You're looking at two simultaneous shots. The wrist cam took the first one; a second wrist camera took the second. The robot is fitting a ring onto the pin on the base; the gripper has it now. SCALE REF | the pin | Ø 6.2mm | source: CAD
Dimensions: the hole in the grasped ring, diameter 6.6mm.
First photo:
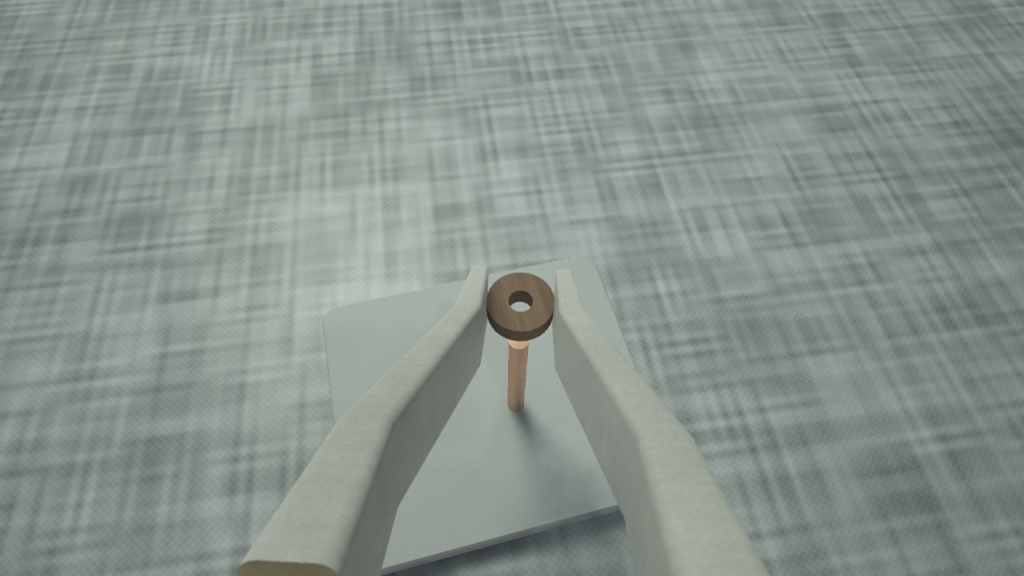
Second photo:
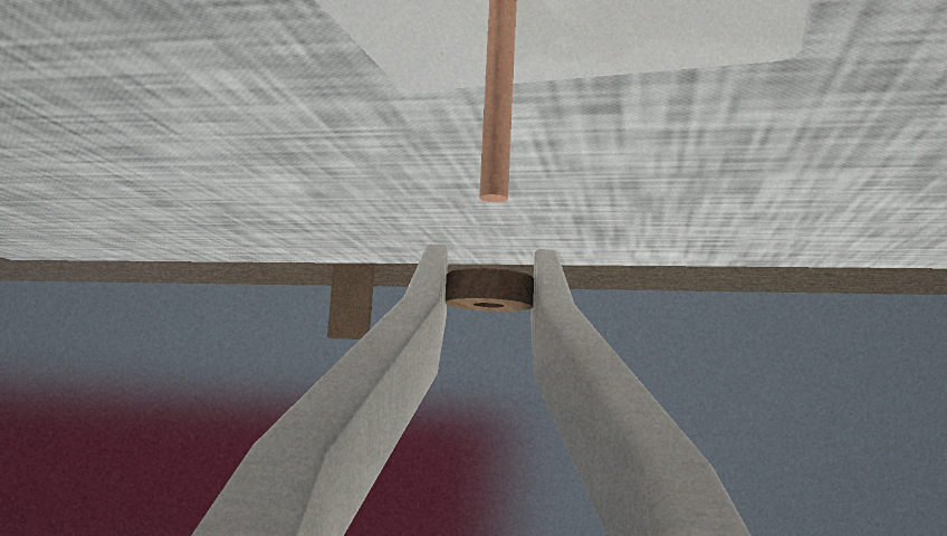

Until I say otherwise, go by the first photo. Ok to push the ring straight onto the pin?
Yes. It's lined up and straight, so slide it straight on.
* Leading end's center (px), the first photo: (520, 312)
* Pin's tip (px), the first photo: (518, 340)
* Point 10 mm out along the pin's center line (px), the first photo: (519, 324)
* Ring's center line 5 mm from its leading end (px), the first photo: (520, 303)
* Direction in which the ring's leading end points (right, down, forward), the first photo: [-0.01, 0.53, 0.85]
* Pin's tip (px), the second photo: (493, 198)
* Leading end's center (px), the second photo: (490, 276)
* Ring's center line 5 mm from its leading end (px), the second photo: (489, 299)
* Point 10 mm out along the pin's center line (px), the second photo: (491, 243)
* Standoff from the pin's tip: 17.0 mm
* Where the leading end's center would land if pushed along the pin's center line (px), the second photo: (493, 198)
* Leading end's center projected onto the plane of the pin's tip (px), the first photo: (518, 339)
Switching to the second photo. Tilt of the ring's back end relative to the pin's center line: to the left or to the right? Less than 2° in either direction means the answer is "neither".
neither
